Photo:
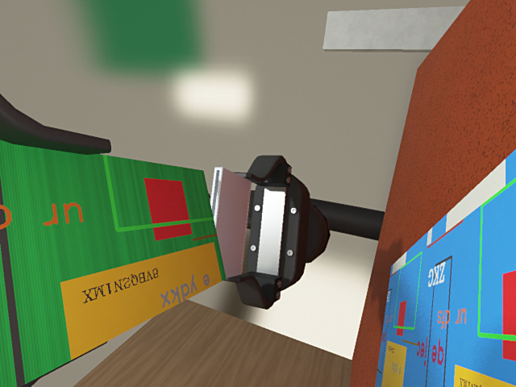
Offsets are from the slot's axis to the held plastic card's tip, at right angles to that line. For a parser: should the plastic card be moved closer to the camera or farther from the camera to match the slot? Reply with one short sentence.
It should be moved farther from the camera.
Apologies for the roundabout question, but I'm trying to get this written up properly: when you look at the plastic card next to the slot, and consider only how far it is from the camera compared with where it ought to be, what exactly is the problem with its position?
It's too close to the camera
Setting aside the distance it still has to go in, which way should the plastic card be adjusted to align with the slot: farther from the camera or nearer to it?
Farther
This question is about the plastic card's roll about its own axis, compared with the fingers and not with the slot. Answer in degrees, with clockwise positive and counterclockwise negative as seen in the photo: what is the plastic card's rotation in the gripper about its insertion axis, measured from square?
-14.6°
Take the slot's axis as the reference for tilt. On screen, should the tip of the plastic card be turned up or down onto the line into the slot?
down
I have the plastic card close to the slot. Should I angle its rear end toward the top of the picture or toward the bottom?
Top
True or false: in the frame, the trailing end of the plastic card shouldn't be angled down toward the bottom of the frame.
True
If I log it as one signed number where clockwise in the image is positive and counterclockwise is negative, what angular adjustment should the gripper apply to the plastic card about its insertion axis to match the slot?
17.1°
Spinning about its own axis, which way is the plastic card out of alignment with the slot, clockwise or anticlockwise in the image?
It's out anticlockwise.
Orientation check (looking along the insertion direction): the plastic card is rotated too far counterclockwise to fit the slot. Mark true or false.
True
